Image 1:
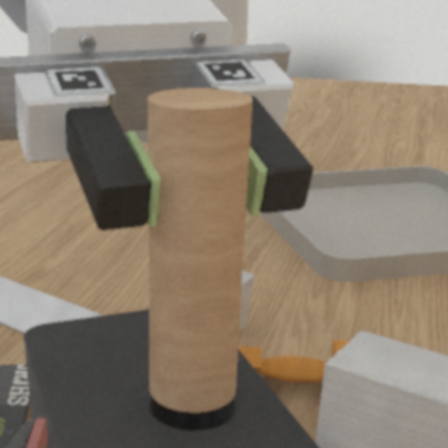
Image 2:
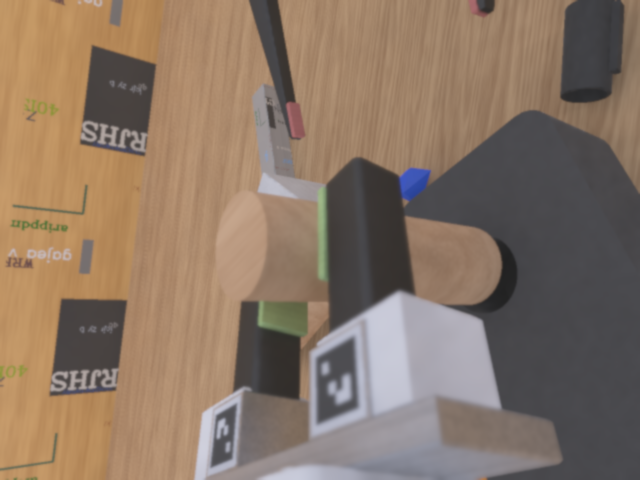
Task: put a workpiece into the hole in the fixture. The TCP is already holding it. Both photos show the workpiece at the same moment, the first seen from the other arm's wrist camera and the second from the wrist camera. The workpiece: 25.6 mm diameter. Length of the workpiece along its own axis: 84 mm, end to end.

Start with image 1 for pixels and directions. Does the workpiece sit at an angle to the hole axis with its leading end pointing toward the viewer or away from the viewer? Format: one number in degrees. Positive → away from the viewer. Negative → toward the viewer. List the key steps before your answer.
Leading end at [192, 388]
50 mm back along its center line: [196, 228]
If it were straight, that would be at [196, 229]
The difference has a component of 0.3 px away from the viewer
At about 1.33 px/mm, that's 0.3 / 1.33 = 0.2 mm
Its rear end leans asin(0.2 / 50) = 0° that way
Answer: 0
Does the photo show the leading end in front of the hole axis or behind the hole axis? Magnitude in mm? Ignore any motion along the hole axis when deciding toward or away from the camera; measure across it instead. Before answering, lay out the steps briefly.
Image 1: leading end at [192, 388], hole at [192, 405]
Image 2: leading end at [467, 265], hole at [481, 274]
Let g be the gap along the axis, d the offset away from image 1's camera, and s the offset to the right in image 1
s ≈ -0.1 mm
In image 1 it looks 5.2 mm out along the axis: 0.83 g + 0.55 d = 5.2
In image 2 it looks -2.3 mm across the axis (down is positive): 0.99 d + 0.17 s = -2.3
Solving: g = 7.8 mm, d = -2.3 mm
Answer: In front, 2.3 mm
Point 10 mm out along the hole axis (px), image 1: [193, 377]
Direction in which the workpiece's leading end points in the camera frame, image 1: [0.01, 0.87, 0.49]
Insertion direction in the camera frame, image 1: [0.00, 0.87, 0.49]
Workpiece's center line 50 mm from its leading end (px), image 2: [350, 255]
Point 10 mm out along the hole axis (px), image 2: [463, 272]
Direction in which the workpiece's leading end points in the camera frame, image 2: [0.81, 0.09, 0.58]
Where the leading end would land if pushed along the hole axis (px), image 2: [481, 267]
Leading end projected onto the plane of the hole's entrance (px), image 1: [192, 409]
